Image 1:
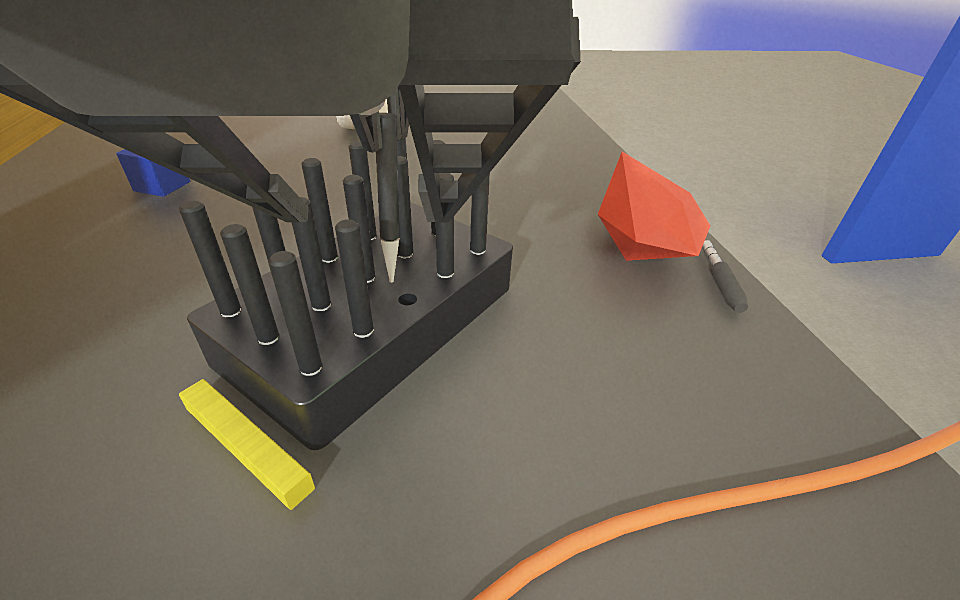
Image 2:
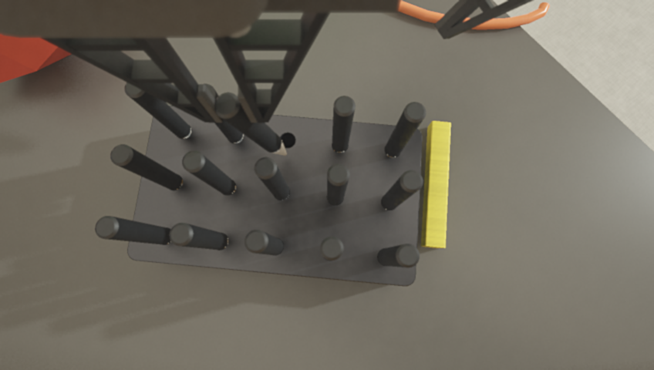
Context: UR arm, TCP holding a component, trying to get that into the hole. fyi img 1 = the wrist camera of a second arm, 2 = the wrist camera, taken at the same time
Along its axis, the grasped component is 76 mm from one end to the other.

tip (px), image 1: (391, 281)
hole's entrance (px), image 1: (407, 299)
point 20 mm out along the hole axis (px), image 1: (405, 264)
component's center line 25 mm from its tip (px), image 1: (389, 232)
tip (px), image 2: (285, 153)
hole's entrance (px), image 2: (287, 140)
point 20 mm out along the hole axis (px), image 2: (283, 127)
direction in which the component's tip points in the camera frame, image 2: [0.15, 0.13, 0.98]
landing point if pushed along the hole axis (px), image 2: (286, 157)
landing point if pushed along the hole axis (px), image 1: (392, 292)
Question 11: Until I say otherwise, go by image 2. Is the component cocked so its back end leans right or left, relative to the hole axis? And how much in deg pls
9° left
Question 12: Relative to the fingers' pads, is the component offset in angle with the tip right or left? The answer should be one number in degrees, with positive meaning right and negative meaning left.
8
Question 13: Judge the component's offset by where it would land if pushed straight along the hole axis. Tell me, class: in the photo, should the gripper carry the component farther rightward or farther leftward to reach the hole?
It should carry it farther rightward.
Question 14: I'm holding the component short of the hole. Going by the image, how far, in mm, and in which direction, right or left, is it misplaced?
3.5 mm, left
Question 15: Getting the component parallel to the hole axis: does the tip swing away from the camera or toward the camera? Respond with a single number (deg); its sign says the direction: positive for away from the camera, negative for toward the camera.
-1
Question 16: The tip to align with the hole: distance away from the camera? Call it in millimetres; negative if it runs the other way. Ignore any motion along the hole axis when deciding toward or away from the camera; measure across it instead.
8.7
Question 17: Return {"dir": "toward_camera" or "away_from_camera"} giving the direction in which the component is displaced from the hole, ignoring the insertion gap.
{"dir": "toward_camera"}
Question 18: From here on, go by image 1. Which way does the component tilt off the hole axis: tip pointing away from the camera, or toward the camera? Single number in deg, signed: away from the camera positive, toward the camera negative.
-9
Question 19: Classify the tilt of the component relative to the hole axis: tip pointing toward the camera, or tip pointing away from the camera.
toward
